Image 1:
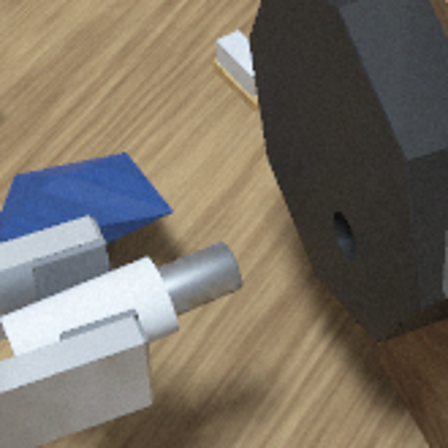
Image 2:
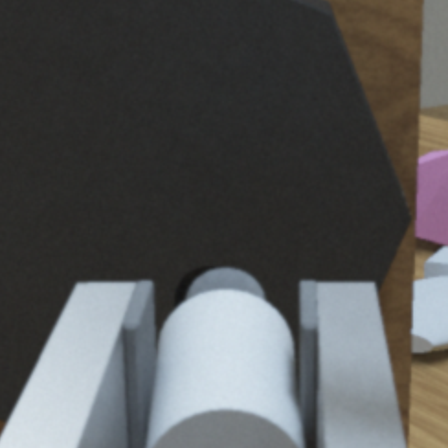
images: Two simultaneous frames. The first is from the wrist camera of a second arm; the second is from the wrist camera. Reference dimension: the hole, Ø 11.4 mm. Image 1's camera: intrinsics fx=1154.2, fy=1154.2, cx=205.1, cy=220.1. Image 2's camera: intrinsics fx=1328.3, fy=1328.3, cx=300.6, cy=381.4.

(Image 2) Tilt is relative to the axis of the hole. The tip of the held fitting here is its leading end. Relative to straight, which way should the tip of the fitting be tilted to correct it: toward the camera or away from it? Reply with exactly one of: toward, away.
away

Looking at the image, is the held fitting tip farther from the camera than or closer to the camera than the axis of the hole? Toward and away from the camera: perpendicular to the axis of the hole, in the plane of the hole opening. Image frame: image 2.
closer

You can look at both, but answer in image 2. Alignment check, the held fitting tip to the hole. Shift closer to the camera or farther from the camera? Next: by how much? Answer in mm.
farther, 9 mm

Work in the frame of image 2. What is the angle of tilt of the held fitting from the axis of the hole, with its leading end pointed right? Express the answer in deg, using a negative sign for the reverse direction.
-3

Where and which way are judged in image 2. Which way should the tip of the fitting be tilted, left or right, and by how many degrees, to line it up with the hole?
Right, 3 degrees
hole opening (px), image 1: (344, 236)
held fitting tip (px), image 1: (232, 264)
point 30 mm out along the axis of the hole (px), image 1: (218, 278)
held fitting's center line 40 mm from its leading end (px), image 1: (52, 340)
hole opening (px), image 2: (210, 301)
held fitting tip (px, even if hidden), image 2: (225, 304)
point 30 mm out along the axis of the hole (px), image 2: (198, 370)
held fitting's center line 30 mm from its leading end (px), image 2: (225, 403)
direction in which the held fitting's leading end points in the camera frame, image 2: [-0.05, -0.43, 0.90]
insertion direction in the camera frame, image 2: [-0.01, -0.37, 0.93]
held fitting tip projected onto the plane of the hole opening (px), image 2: (234, 246)
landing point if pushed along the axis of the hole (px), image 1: (355, 223)
